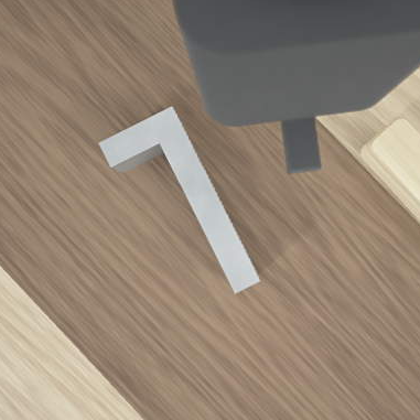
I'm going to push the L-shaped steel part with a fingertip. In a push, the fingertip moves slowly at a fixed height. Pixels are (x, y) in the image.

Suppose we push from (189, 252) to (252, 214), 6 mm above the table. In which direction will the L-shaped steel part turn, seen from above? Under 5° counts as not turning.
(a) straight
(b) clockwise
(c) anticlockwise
c
